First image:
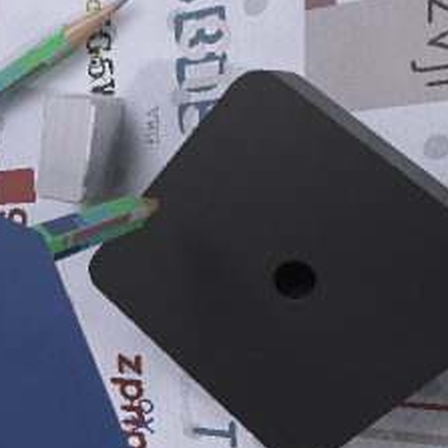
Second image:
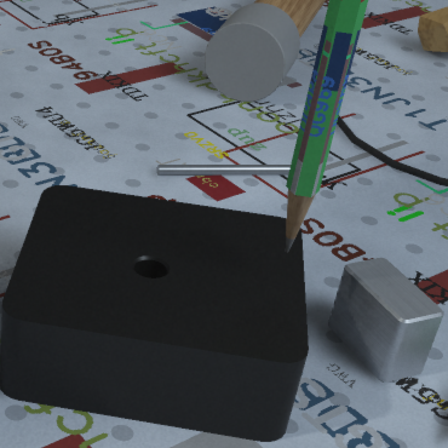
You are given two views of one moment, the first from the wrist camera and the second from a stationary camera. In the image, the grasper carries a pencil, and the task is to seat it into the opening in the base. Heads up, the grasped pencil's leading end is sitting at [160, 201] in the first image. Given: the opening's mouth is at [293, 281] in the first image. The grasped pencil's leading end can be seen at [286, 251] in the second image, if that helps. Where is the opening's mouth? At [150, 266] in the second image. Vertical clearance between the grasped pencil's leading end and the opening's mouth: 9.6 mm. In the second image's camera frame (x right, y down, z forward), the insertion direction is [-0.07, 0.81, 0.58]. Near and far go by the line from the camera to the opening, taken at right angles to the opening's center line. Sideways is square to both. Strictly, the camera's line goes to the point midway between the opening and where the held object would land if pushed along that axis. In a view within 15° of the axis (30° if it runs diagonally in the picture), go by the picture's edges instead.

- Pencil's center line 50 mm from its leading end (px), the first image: [73, 233]
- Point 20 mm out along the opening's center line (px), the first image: [275, 299]
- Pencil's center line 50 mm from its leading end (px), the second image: [327, 87]
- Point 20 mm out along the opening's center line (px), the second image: [159, 207]
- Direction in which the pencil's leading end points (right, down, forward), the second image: [-0.07, 0.81, 0.58]
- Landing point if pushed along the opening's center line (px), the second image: [280, 279]
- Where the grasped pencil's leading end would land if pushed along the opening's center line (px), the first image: [172, 197]
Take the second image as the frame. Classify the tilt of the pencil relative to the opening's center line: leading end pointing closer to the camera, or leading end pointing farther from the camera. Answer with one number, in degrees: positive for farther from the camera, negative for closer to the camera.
0
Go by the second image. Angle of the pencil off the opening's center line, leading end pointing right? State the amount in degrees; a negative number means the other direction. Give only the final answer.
0
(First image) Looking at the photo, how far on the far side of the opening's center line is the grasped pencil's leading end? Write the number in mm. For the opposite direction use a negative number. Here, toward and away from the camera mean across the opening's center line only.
14
